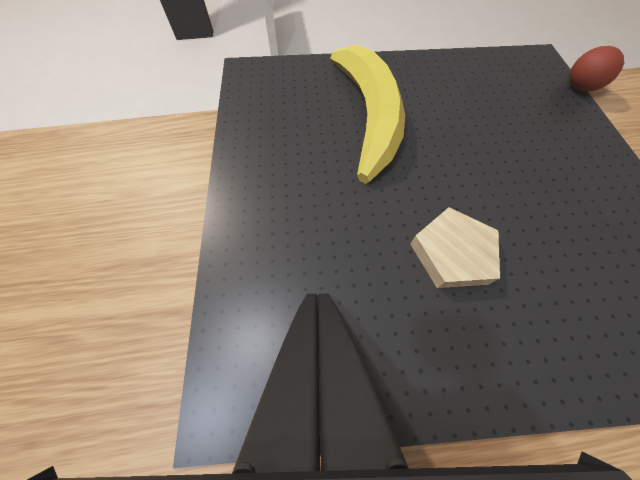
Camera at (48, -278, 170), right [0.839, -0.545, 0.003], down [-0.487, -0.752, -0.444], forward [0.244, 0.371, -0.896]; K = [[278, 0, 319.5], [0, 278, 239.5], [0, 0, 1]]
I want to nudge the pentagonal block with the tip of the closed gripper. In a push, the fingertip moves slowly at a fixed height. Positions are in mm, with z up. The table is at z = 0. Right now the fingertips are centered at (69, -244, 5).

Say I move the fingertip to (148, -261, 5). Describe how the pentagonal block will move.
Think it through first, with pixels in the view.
The push goes from (317, 301) to (434, 257).
In the view, it goes mostly right.
The center of mass is at (456, 249).
The push's line passes through the center of mass.
Pushing right, through the center of mass, slides it with almost no turn.
Answer: It slides along with almost no turn.

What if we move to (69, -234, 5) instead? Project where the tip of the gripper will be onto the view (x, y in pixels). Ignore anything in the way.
(308, 288)
